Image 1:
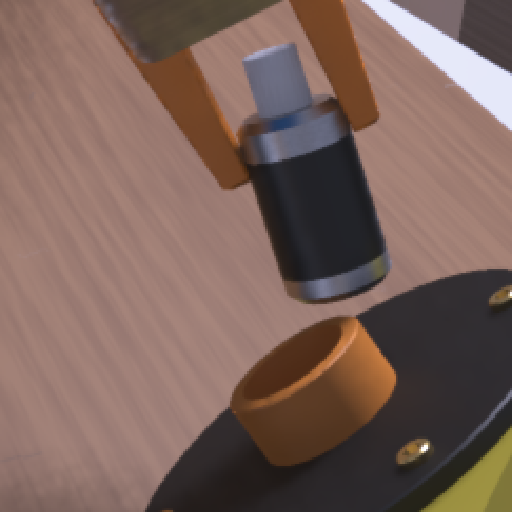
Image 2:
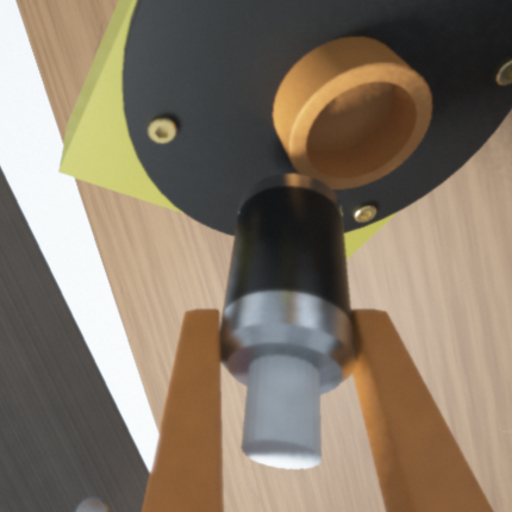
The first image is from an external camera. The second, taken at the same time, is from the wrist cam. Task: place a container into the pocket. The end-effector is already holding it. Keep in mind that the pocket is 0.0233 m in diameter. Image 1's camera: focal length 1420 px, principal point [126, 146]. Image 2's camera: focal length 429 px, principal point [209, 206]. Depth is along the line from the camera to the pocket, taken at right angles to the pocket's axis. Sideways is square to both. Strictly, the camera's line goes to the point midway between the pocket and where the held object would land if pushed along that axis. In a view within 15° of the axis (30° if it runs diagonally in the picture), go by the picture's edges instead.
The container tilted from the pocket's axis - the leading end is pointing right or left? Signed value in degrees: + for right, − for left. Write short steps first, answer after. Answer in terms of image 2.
Leading end at [289, 206]
50 mm back along its center line: [280, 450]
If it were straight, that would be at [391, 448]
The difference has a component of 93.6 px left
At about 7.0 px/mm, that's 93.6 / 7.0 = 13.4 mm
Its back end leans asin(13.4 / 50) = 16° that way, so its leading end points right
=> +16

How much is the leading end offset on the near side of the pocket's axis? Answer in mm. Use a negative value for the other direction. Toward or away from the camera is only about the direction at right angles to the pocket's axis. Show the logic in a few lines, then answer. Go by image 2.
Image 2: leading end at [289, 206], pocket at [360, 134]
Image 1: leading end at [341, 286], pocket at [292, 362]
Let g be the gap along the axis, d the offset away from image 2's camera, and s the offset to the right in image 2
s ≈ -20.3 mm
In image 2 it looks 4.1 mm out along the axis: 0.67 g + 0.73 d + 0.12 s = 4.1
In image 1 it looks 6.5 mm out along the axis: 0.95 g + 0.28 d - 0.1 s = 6.5
Solving: g = 2.8 mm, d = 6.4 mm
=> -6.4

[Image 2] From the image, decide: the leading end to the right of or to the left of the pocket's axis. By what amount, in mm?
Left, 20.3 mm

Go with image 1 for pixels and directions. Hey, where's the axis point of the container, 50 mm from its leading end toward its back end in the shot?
[269, 54]

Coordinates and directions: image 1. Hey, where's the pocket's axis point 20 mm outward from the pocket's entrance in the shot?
[233, 280]

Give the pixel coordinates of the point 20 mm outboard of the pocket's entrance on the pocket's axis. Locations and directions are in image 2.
[407, 197]

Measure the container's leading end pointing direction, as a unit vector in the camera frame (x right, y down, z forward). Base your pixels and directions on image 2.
[0.16, -0.68, 0.71]

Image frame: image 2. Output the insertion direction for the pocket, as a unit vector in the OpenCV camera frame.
[-0.14, -0.67, 0.73]

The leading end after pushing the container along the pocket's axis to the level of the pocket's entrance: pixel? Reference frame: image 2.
[286, 198]

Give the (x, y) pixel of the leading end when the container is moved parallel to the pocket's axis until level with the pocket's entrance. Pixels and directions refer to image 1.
[349, 298]

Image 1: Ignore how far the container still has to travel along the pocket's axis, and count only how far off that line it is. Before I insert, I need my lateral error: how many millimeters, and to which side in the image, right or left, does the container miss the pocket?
16.7 mm, right

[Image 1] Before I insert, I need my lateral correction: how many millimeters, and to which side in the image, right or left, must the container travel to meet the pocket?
16.7 mm, left
